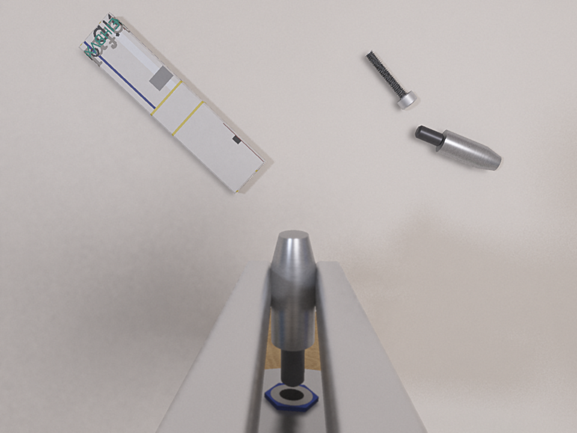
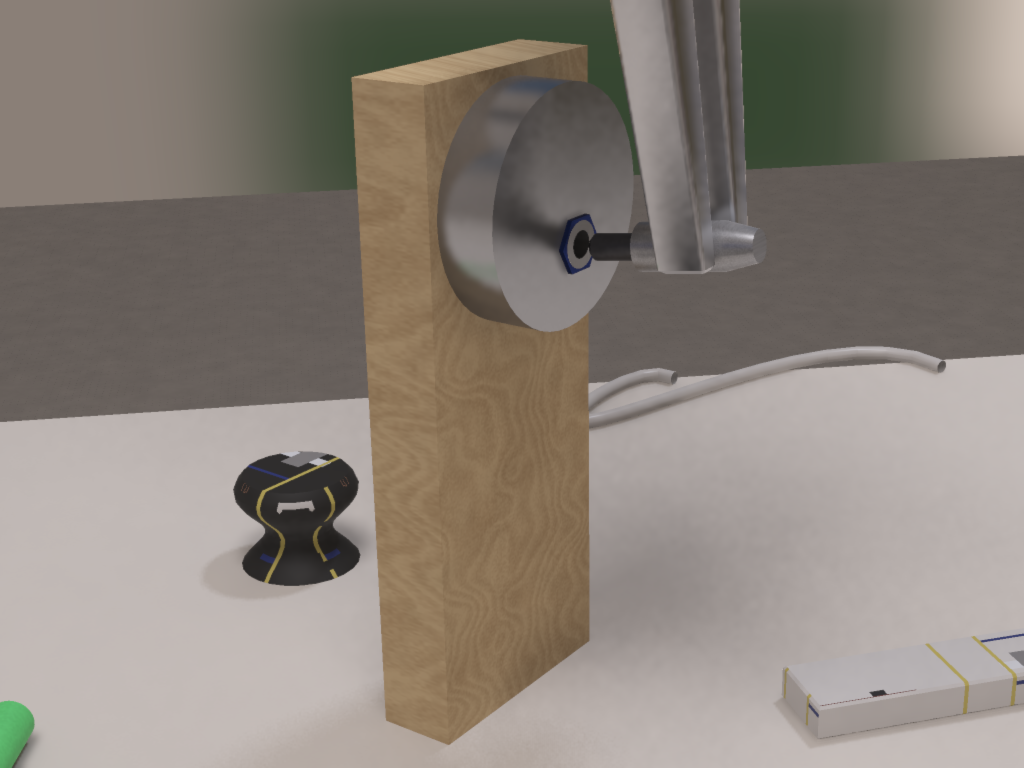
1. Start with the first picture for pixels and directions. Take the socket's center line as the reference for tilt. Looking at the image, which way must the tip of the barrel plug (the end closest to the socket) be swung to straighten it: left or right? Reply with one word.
left
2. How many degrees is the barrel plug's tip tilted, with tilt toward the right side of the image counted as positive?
4°
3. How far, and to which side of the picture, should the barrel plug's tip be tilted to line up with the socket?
4° to the left
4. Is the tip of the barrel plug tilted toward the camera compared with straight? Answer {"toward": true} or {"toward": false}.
{"toward": false}
